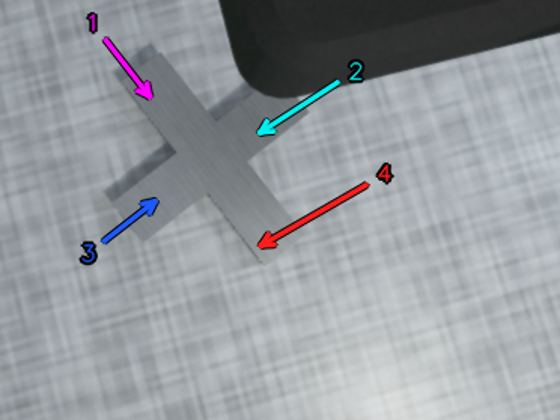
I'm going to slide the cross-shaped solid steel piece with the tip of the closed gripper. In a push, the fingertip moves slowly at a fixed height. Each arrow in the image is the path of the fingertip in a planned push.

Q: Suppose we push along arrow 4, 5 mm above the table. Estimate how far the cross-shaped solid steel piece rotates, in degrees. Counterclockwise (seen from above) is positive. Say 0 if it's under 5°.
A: -22
